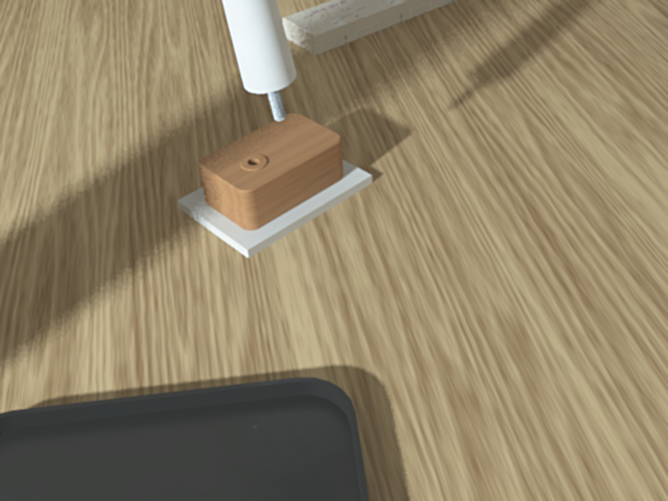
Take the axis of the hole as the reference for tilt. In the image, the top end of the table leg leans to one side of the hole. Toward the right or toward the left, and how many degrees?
Toward the left, 7°
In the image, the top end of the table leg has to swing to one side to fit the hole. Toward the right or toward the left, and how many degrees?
Toward the right, 7°
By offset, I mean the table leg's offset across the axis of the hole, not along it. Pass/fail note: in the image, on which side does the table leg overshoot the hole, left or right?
Right
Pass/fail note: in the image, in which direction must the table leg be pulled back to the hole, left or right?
Left
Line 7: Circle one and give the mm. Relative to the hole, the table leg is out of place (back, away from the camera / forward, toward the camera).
Forward, toward the camera, 22 mm
